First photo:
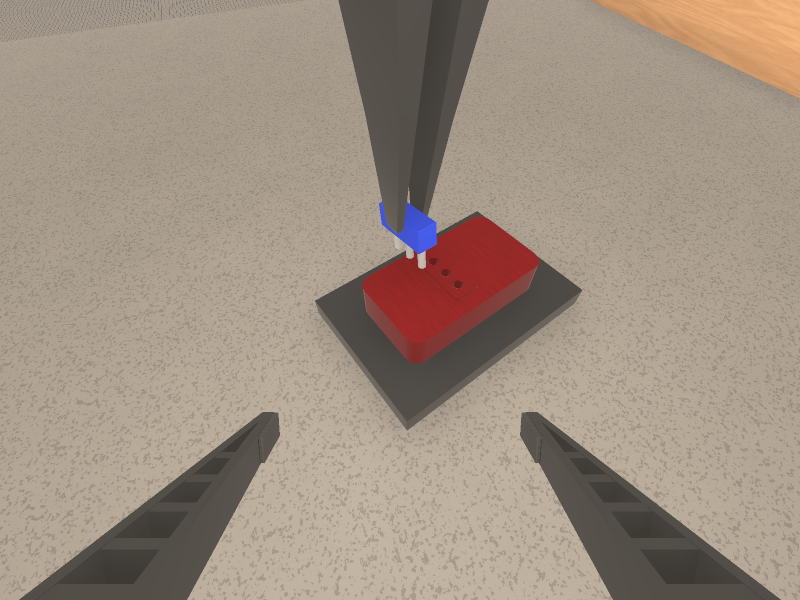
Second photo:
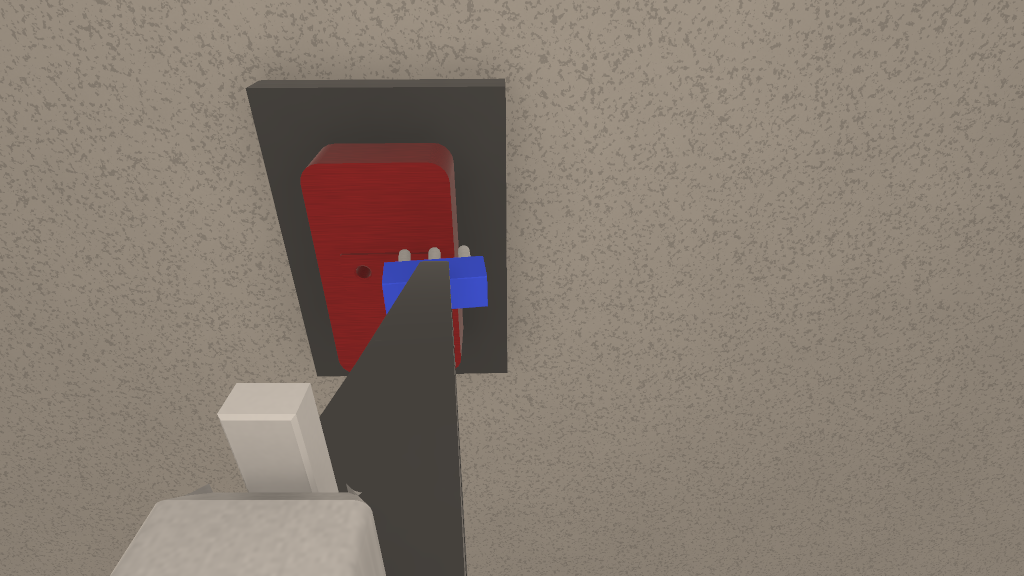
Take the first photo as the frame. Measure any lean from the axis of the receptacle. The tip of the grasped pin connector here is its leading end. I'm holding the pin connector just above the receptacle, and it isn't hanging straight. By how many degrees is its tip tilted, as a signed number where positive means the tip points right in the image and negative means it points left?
4°
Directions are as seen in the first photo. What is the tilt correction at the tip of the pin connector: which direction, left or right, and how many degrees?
Left, 4°
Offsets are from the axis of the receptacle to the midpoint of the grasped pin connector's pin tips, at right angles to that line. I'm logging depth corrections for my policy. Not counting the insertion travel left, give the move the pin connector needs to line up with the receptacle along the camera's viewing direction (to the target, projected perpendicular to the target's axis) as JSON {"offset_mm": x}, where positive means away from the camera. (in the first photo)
{"offset_mm": -6.6}
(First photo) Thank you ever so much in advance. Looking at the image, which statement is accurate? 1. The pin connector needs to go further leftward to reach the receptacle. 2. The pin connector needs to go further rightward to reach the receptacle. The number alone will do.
2
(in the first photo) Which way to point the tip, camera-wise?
Away from the camera.
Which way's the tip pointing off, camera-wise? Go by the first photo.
Toward the camera.
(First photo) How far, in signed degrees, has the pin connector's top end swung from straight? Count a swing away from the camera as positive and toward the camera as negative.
+5°
